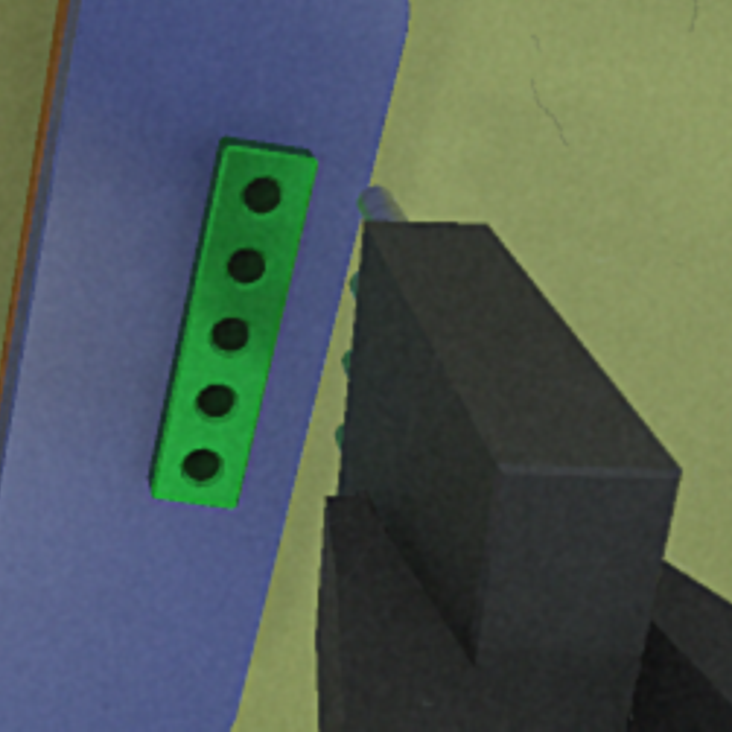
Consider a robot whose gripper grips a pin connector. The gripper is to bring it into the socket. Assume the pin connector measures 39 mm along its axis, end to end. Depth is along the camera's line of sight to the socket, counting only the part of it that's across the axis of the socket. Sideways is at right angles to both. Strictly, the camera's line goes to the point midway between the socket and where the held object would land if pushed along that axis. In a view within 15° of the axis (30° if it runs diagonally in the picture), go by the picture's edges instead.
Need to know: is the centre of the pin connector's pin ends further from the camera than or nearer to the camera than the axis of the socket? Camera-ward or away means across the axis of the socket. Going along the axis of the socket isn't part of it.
nearer

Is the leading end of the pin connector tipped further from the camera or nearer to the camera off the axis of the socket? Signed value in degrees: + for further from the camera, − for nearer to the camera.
-2

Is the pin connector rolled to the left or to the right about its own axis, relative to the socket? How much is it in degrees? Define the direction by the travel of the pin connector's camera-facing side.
9° left

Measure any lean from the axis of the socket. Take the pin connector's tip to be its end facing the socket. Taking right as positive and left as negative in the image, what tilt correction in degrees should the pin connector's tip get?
-4°

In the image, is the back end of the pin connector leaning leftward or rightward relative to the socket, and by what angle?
Leftward, 4°

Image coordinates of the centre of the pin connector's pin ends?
(359, 361)

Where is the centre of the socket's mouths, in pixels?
(231, 337)

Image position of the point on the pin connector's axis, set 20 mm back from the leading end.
(427, 525)

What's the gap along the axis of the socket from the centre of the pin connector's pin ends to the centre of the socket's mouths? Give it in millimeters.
14 mm

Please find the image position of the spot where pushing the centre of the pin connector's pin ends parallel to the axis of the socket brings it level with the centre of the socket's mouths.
(317, 288)
